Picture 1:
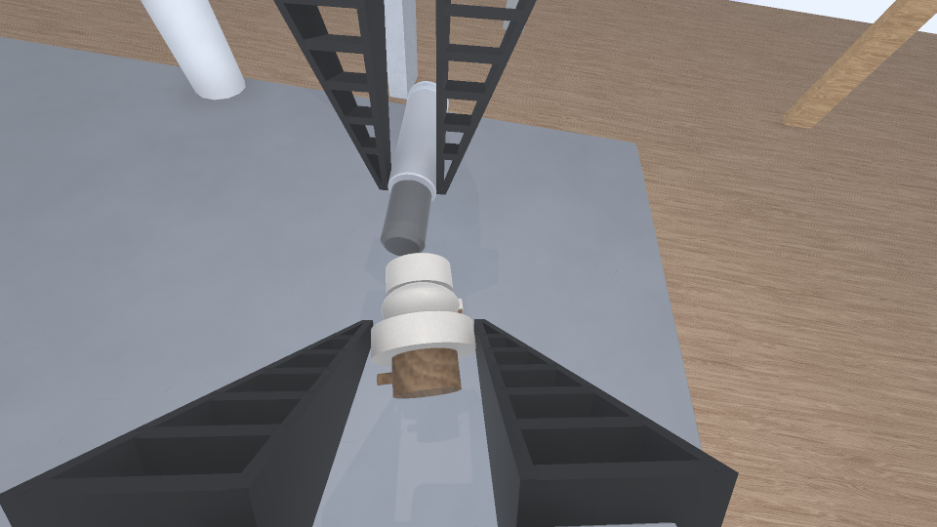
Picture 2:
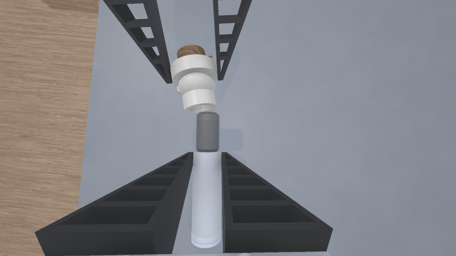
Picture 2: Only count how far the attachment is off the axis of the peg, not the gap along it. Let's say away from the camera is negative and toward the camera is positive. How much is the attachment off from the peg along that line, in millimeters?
-7.9 mm

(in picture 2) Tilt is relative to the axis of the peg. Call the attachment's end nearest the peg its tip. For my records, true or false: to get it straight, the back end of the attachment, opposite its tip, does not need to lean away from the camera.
True

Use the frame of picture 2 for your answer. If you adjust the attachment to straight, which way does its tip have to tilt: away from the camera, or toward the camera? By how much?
Away from the camera, 4.3 degrees

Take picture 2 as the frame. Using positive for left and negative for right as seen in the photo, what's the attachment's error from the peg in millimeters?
+6.4 mm

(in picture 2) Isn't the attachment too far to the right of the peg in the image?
No

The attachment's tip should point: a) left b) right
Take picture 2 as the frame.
a
